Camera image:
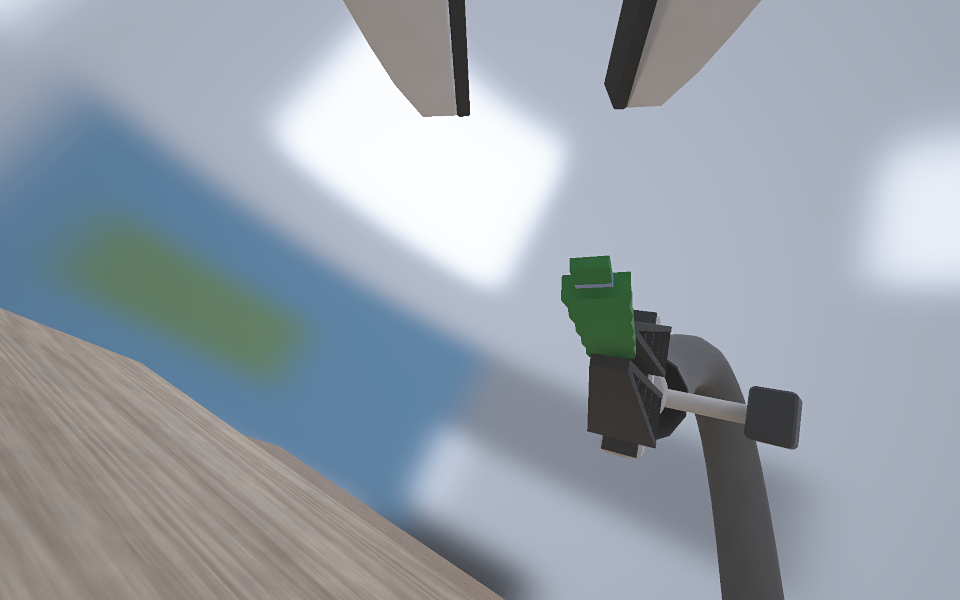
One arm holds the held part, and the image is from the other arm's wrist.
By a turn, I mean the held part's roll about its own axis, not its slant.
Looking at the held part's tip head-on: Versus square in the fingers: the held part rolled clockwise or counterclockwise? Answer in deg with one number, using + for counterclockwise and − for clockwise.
10
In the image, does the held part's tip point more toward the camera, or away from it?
Toward
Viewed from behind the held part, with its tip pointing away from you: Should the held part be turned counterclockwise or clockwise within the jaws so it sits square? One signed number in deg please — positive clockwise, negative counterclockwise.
-10
